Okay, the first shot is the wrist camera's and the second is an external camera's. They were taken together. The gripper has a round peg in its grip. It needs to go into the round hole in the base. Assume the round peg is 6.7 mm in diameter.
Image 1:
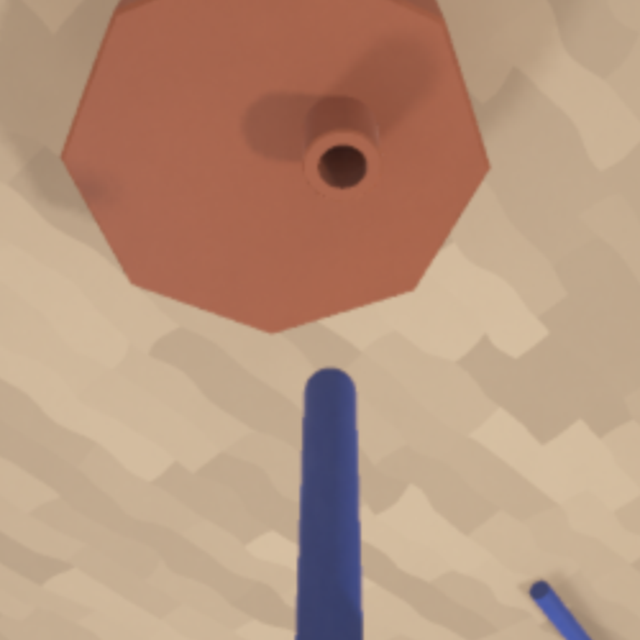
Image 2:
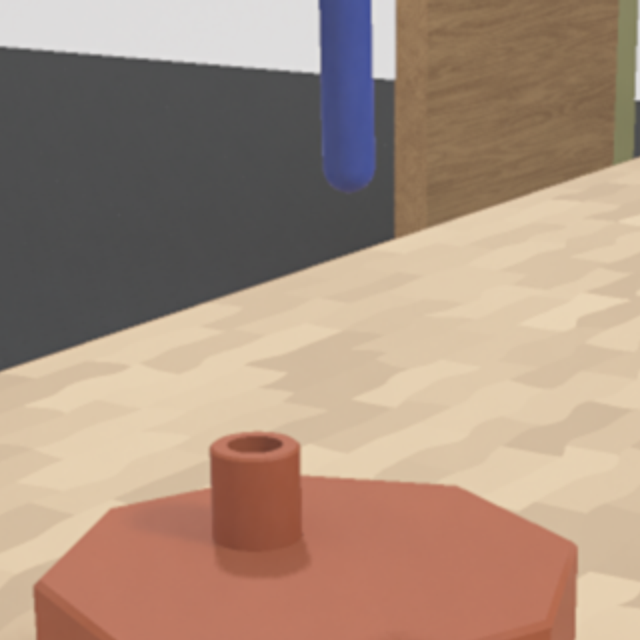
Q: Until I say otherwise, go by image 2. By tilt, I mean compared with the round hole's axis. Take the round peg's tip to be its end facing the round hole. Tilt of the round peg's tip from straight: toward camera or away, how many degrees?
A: Away, 1.9°
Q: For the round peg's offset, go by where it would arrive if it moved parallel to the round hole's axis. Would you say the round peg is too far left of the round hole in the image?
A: No
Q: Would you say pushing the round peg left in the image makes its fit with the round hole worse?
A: No
